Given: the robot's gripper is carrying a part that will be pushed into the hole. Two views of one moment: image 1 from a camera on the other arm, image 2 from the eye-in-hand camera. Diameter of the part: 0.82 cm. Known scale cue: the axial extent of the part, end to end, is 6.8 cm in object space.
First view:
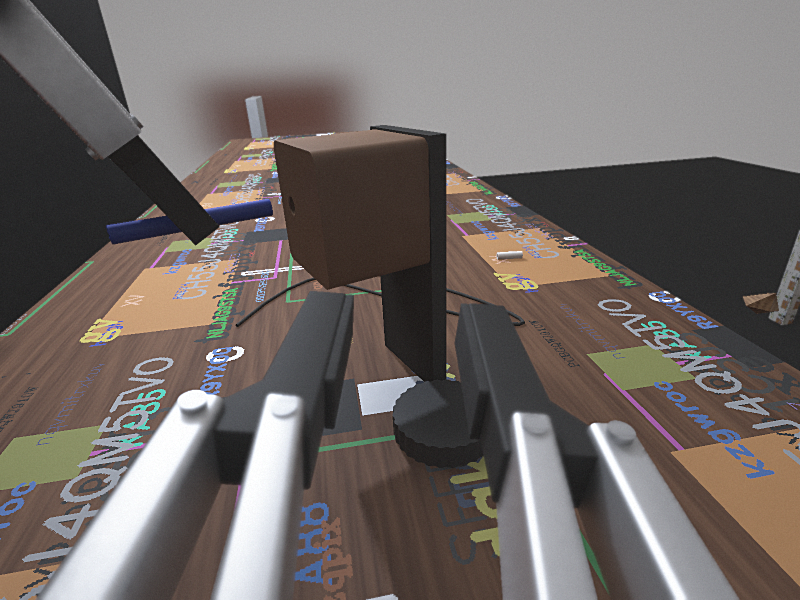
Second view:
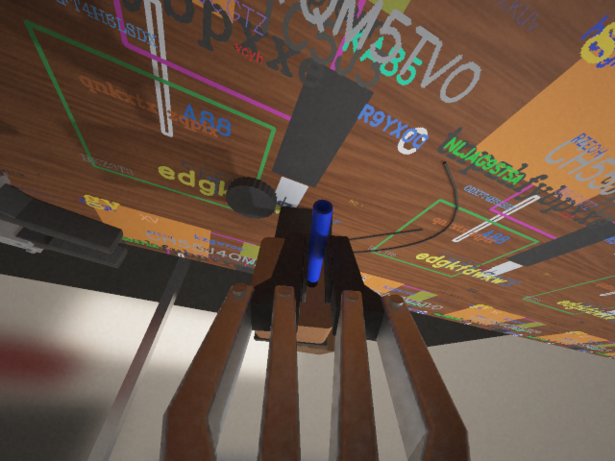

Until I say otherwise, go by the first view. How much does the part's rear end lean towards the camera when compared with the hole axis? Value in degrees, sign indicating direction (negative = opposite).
0
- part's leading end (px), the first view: (270, 207)
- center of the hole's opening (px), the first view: (291, 205)
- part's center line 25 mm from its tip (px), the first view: (216, 216)
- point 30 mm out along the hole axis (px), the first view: (229, 216)
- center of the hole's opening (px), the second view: (311, 281)
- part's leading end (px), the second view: (312, 276)
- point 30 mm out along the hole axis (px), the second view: (314, 260)
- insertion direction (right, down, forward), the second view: [-0.06, 0.55, 0.83]
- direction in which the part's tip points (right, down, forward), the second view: [-0.06, 0.55, 0.83]
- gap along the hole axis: 10.6 mm
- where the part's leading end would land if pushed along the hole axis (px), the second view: (312, 282)
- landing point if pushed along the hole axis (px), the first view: (291, 203)
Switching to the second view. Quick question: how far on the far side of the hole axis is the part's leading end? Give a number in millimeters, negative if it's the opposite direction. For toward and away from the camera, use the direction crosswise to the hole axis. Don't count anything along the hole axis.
-1.0
